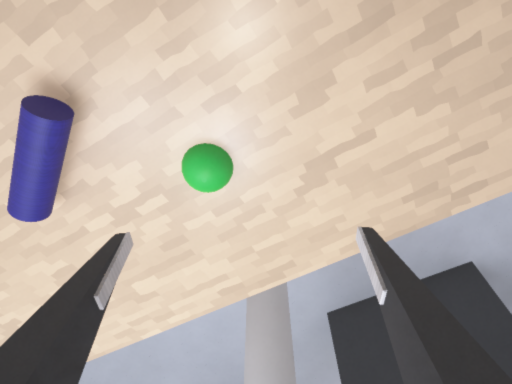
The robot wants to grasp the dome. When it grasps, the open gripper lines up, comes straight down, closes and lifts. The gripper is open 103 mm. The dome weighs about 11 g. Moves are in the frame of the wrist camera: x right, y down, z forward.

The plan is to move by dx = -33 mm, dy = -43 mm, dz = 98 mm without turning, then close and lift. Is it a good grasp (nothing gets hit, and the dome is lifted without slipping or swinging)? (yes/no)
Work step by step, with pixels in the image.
Open fingertips: (137, 163) and (273, 159)
Their height above the table: 12 mm
Way in: clear.
The fingers overlap it by 8 mm from their tips.
They meet a corner or a slope.
That's too steep for friction to hold.
Answer: no

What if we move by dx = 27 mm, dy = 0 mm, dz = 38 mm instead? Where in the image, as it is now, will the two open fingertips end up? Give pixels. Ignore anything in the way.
(202, 228) and (382, 224)

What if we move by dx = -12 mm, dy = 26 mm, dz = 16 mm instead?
(120, 283) and (322, 279)

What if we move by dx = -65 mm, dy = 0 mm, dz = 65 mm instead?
(70, 224) and (226, 220)

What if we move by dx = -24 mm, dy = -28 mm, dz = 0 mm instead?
(80, 176) and (304, 170)

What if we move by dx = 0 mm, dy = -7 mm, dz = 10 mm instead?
(139, 220) and (350, 215)

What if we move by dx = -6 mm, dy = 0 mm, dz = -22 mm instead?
(97, 246) and (358, 240)

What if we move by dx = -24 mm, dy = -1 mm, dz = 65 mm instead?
(131, 222) and (288, 218)
